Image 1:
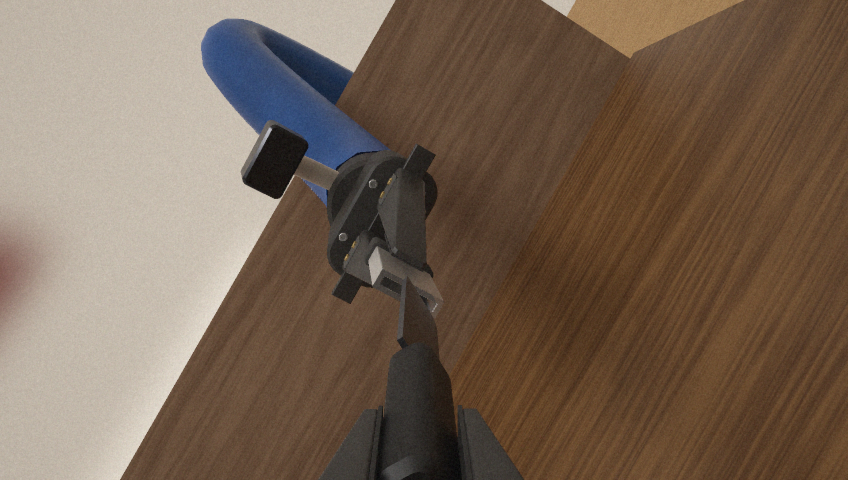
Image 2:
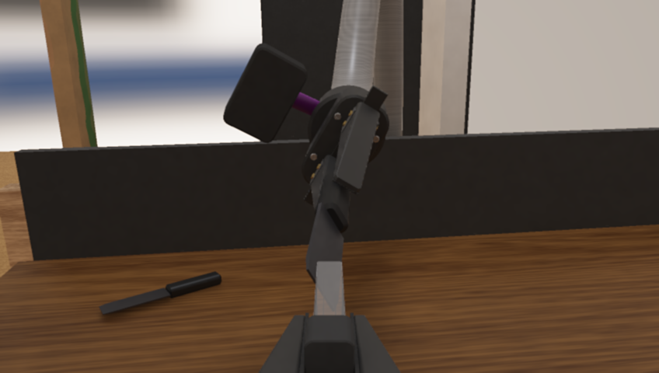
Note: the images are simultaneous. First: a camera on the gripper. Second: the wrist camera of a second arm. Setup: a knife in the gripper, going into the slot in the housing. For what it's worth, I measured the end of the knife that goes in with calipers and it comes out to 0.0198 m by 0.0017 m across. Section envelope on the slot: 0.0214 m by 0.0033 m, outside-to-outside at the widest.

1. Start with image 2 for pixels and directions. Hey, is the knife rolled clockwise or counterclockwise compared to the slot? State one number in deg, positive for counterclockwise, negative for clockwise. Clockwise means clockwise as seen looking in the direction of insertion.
-29
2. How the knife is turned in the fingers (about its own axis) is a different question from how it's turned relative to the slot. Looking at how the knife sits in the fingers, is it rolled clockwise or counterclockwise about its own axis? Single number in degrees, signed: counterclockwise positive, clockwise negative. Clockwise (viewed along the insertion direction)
30
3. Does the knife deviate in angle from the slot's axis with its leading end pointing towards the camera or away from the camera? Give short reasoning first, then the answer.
Leading end at (320, 290)
50 mm back along its center line: (329, 231)
If it were straight, that would be at (322, 242)
The difference has a component of 11.1 px towards the camera
At about 2.26 px/mm, that's 11.1 / 2.26 = 4.9 mm
Its back end leans asin(4.9 / 50) = 6° that way, so its leading end points away from the camera
So: Away
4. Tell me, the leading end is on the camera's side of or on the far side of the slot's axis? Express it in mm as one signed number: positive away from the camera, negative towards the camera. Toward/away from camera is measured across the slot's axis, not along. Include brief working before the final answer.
Image 2: leading end at (320, 290), slot at (329, 301)
Image 1: leading end at (419, 297), slot at (408, 294)
Let g be the gap along the axis, d the offset away from image 2's camera, and s the offset to the right in image 2
s ≈ -2.9 mm
In image 2 it looks 3.3 mm out along the axis: 0.42 g - 0.91 d - 0.02 s = 3.3
In image 1 it looks 2.4 mm out along the axis: 0.3 g + 0.7 d + 0.65 s = 2.4
Solving: g = 10.9 mm, d = 1.5 mm
So: 1.5
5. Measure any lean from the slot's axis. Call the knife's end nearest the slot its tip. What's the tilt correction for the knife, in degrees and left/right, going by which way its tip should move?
3° right
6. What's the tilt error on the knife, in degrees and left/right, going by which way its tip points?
3° left
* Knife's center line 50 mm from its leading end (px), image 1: (420, 353)
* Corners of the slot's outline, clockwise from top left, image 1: (384, 276), (436, 303), (432, 311), (380, 284)
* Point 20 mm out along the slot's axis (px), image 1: (414, 311)
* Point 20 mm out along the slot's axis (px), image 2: (329, 276)
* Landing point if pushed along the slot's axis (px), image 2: (320, 305)
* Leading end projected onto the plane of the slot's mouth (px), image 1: (416, 289)
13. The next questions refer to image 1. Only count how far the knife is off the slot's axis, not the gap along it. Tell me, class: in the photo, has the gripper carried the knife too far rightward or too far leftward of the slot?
It has carried it too far rightward.
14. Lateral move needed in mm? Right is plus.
-3.1 mm
